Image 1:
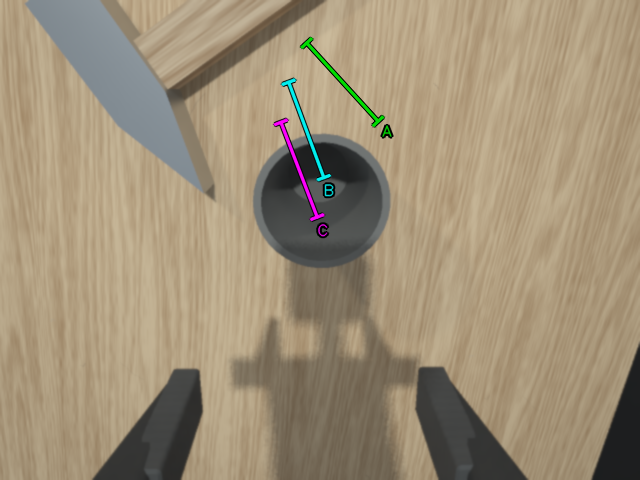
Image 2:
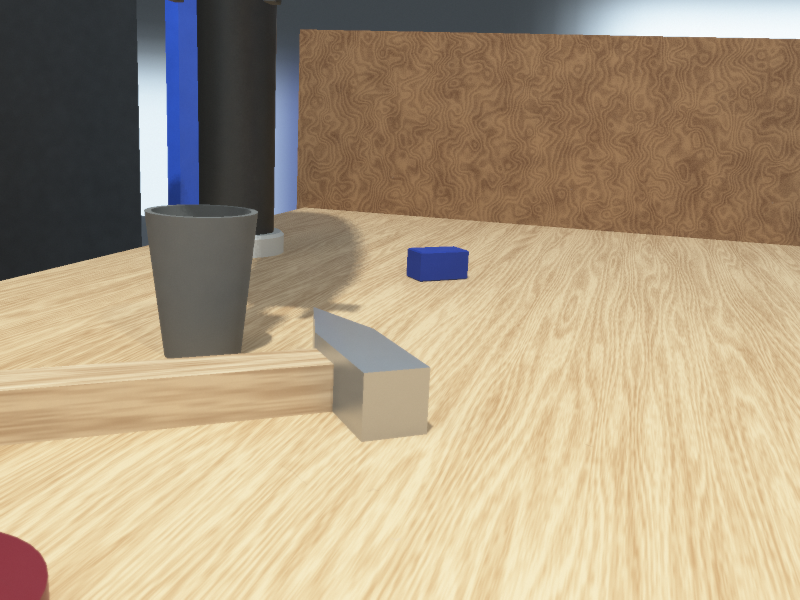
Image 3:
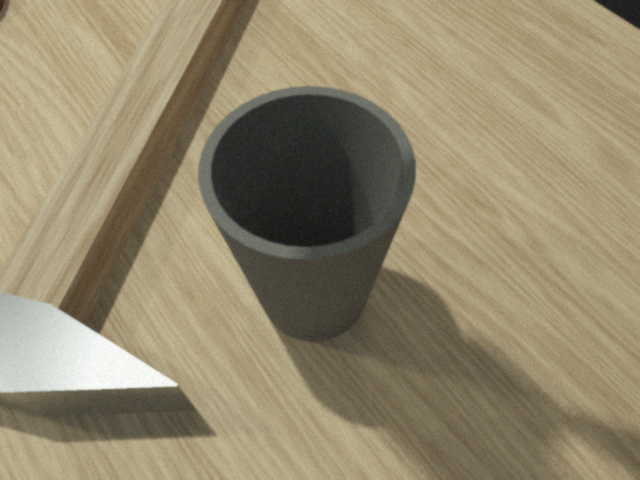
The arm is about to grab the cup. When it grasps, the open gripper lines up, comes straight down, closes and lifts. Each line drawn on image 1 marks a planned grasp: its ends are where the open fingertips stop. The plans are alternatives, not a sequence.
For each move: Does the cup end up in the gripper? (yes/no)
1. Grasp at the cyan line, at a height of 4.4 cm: yes
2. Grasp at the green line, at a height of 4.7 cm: no
